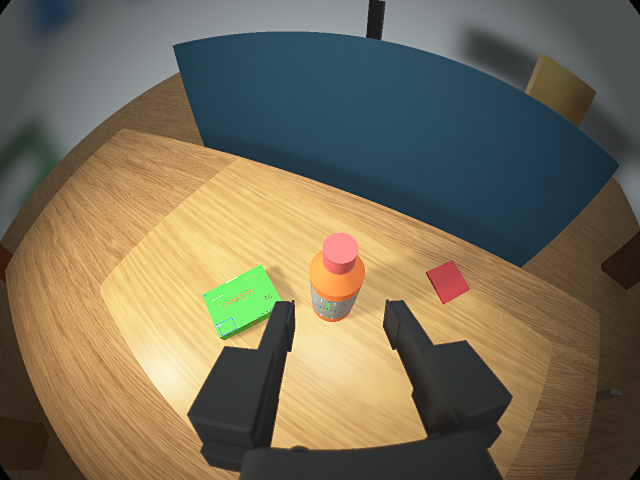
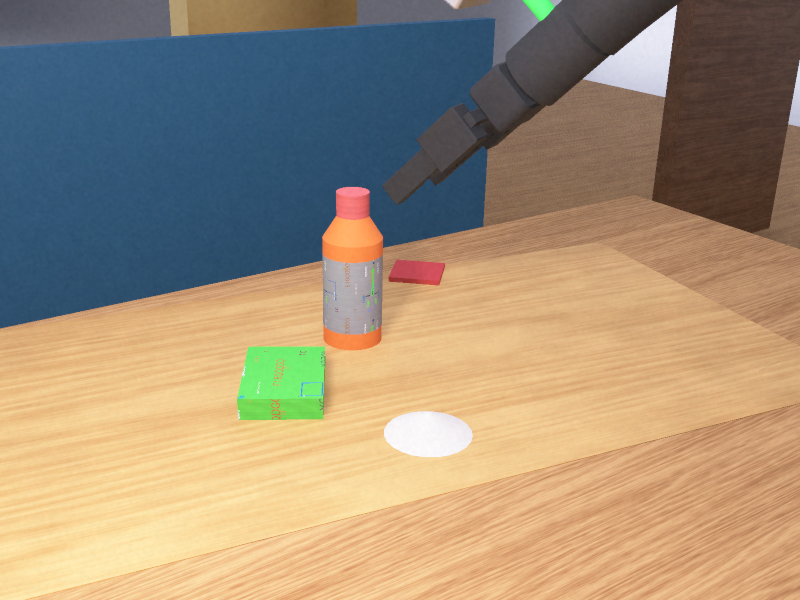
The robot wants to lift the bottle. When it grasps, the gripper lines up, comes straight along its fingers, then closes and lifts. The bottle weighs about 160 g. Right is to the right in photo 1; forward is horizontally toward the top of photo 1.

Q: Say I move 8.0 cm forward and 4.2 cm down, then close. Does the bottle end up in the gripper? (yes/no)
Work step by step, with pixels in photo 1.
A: Open fingertips: (303, 240) and (363, 241)
Their height above the table: 10.9 cm
Way in: clear.
The fingers overlap it by 4.4 cm from their tips.
Width at the pads: 2.7 cm
Once gripped, the pads press on it head-on.
Weight: about 160 g
Center of mass: (334, 285)
The pads can hold that.
Answer: yes

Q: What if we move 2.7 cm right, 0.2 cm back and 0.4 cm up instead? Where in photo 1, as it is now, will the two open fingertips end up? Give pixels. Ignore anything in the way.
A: (340, 315) and (426, 311)

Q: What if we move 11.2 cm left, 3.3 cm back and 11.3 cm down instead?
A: (202, 363) and (249, 370)

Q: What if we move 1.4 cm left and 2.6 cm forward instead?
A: (275, 275) and (358, 276)
